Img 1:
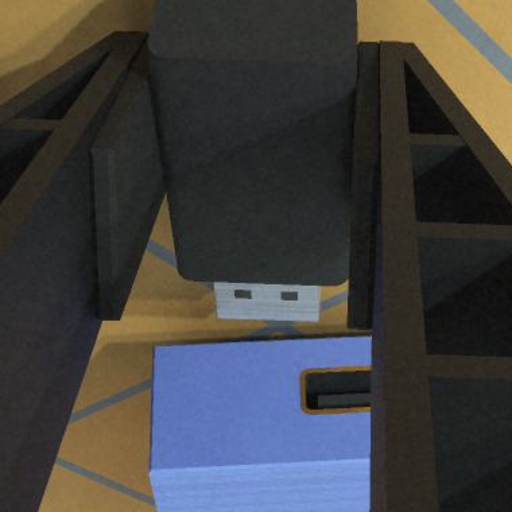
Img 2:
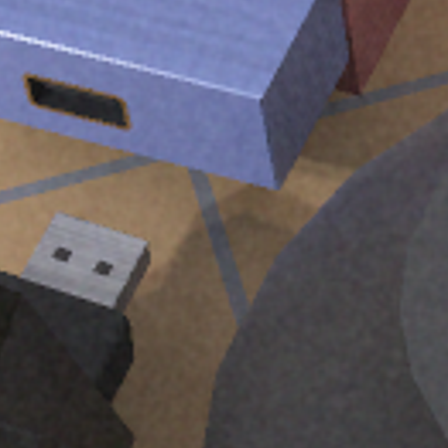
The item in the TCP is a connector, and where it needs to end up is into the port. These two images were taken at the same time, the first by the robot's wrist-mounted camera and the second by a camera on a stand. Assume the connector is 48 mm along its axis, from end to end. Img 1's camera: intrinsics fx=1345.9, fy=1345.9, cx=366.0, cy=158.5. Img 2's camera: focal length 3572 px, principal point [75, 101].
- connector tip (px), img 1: [269, 304]
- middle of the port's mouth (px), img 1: [355, 389]
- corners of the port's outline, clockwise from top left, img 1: [304, 373], [404, 368], [407, 405], [306, 410]
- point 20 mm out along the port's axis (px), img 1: [359, 305]
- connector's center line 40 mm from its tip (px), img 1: [257, 80]
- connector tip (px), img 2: [104, 236]
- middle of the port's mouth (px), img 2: [76, 101]
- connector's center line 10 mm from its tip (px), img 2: [68, 300]
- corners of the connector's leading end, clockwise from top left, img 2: [56, 209], [149, 240], [151, 262], [59, 232]
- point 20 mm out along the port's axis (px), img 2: [5, 225]
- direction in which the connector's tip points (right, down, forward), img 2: [0.42, -0.73, 0.54]
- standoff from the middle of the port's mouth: 1.57 cm
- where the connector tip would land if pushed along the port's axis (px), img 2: [158, 139]
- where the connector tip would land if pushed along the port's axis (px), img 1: [272, 369]
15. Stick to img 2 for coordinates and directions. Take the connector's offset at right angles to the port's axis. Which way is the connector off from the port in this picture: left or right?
right
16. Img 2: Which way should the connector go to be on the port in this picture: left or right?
left
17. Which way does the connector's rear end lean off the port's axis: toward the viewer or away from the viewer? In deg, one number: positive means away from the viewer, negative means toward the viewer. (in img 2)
0
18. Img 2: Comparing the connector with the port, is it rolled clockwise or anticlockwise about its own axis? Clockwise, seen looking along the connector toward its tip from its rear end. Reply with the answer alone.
clockwise
